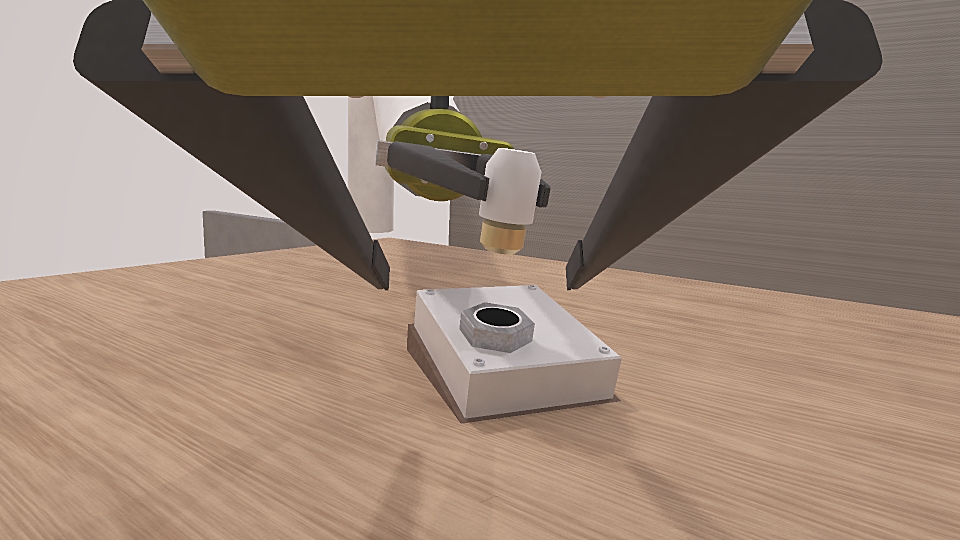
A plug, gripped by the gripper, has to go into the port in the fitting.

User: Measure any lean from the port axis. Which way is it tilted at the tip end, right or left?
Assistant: left

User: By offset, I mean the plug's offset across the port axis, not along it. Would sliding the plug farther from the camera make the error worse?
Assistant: Yes

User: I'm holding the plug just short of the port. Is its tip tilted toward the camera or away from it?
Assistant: Toward the camera.

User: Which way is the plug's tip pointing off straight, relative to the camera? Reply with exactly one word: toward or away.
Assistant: toward

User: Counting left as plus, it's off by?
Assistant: 2.4 mm

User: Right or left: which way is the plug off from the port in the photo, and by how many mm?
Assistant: Left, 2.4 mm

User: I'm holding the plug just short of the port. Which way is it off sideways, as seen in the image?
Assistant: Left.
